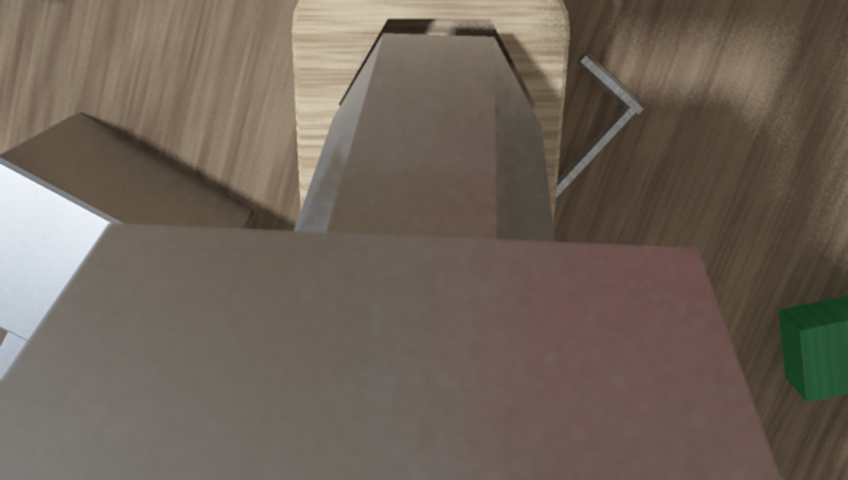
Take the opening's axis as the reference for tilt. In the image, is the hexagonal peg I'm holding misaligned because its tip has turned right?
Yes

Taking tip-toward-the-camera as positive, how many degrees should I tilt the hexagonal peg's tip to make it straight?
-5.4 degrees

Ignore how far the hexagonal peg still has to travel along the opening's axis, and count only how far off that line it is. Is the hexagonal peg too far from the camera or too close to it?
Too close to the camera, by 0.8 mm.
